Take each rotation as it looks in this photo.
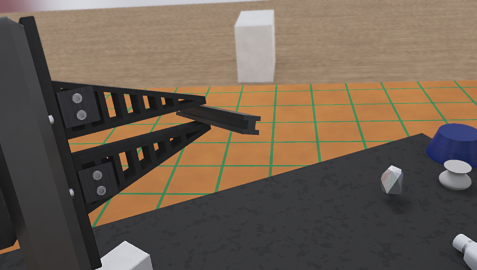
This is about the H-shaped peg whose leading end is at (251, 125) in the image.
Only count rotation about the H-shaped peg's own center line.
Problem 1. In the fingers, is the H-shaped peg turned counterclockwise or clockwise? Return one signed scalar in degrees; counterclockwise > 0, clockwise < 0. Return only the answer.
-18
